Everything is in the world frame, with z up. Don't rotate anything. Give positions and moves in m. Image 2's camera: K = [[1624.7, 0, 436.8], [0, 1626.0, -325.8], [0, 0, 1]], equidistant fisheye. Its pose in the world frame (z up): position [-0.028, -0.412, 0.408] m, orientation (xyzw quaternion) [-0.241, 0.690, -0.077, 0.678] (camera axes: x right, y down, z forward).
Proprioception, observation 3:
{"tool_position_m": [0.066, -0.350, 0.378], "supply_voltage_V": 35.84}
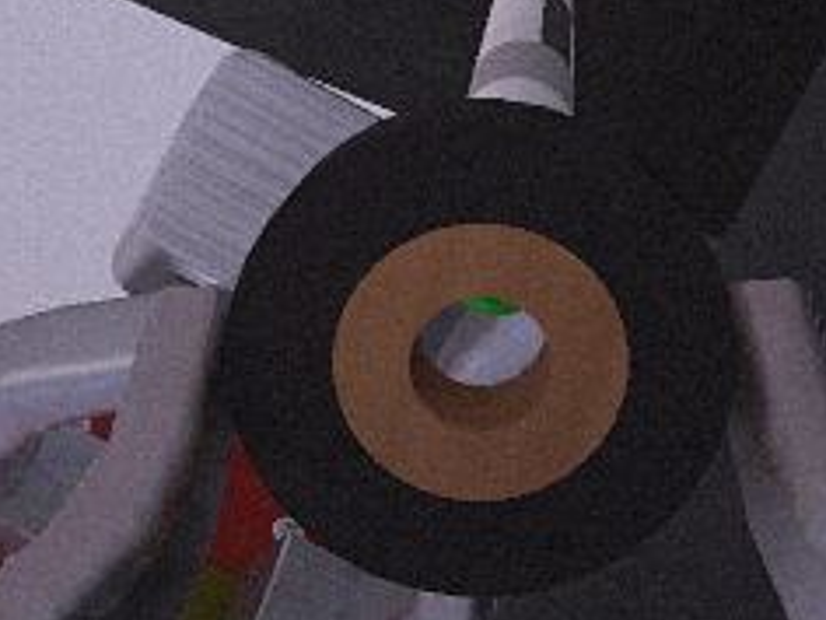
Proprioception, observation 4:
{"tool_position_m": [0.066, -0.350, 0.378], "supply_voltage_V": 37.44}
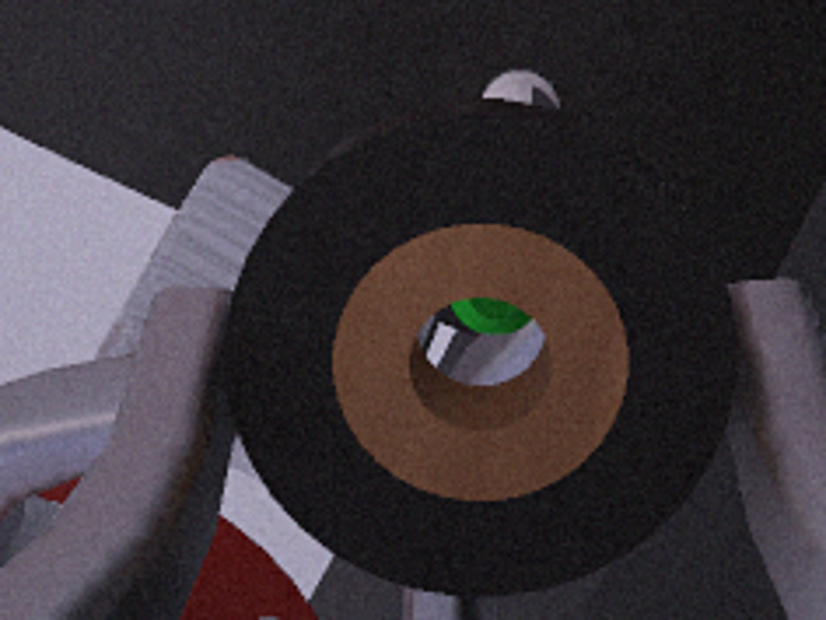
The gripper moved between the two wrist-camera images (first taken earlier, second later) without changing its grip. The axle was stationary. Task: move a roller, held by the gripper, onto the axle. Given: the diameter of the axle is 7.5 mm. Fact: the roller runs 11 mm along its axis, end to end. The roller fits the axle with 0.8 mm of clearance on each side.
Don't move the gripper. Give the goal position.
[0.066, -0.350, 0.378]
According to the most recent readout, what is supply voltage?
37.44 V
